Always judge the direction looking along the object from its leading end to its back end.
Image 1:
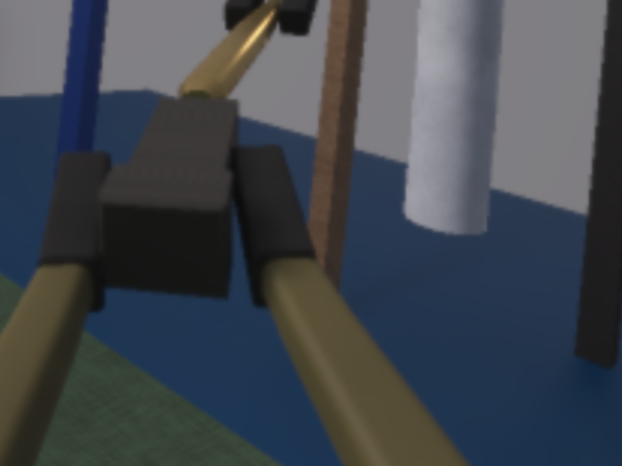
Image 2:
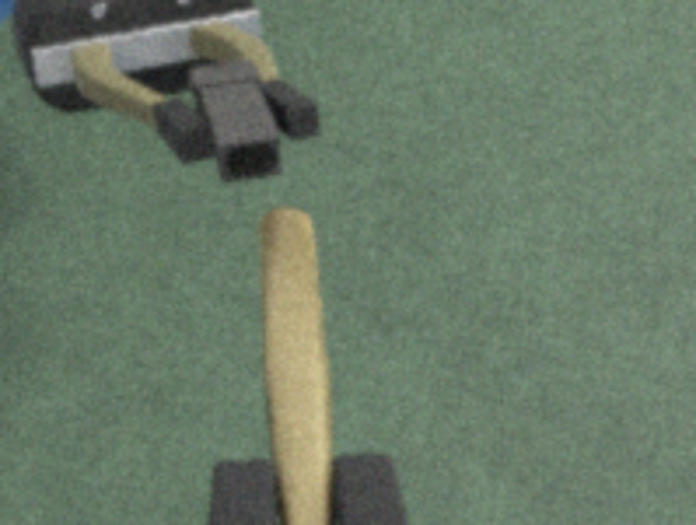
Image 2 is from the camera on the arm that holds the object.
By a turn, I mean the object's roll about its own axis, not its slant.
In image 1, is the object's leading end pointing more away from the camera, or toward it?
Toward
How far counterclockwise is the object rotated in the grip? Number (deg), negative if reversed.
9
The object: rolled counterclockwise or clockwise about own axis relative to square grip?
Counterclockwise
